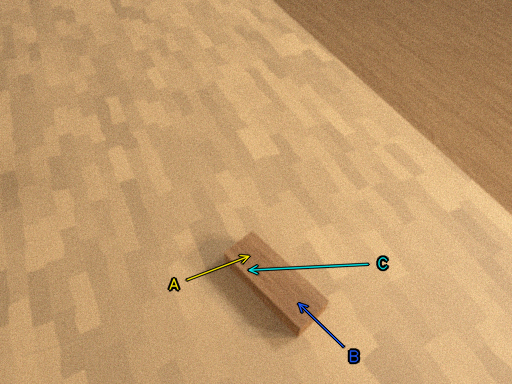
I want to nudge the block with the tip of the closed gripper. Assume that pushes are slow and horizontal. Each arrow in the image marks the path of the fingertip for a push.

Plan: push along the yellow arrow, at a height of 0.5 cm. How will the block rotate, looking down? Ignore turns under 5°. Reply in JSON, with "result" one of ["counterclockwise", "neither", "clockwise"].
{"result": "clockwise"}
